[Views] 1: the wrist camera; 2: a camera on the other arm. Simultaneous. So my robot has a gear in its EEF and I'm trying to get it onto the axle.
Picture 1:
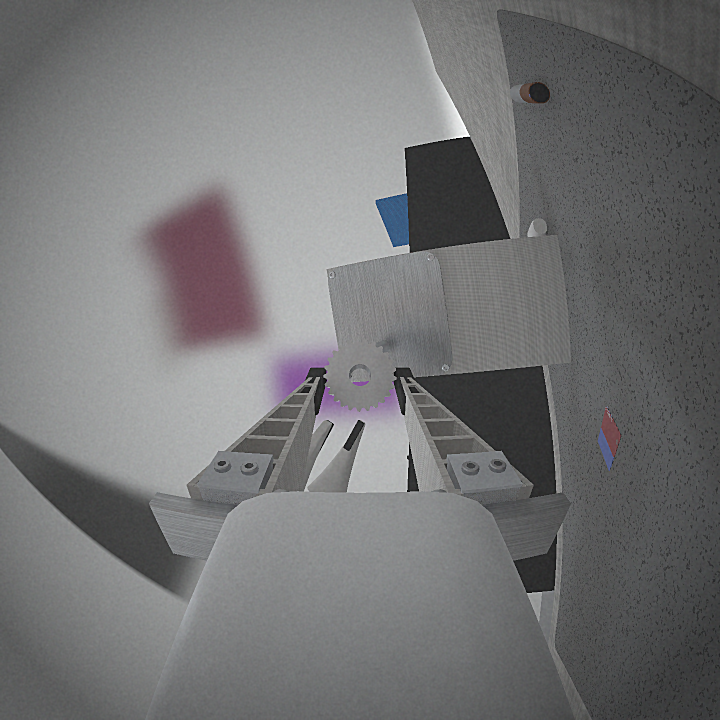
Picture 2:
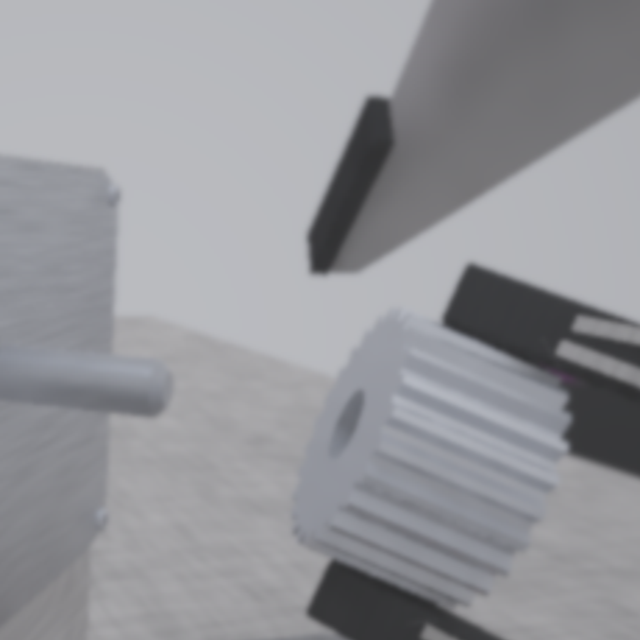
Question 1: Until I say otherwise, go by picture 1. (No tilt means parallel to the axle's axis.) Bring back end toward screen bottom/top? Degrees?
Toward screen bottom, 19°
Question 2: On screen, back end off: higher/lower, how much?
Higher, 19°
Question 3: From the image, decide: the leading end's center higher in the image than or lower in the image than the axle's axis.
lower
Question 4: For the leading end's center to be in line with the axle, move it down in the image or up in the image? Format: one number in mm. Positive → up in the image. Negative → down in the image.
9.8
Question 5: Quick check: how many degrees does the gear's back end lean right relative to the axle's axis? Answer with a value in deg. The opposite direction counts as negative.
18
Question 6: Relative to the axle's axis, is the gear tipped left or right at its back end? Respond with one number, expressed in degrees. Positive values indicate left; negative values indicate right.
-18
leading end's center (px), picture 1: (360, 378)
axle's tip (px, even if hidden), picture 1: (371, 353)
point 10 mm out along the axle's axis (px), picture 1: (367, 356)
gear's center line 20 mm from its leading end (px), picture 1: (360, 375)
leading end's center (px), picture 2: (346, 424)
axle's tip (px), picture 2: (168, 389)
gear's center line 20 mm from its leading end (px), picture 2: (466, 475)
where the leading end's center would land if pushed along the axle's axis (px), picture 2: (151, 403)
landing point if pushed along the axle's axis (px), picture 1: (374, 367)
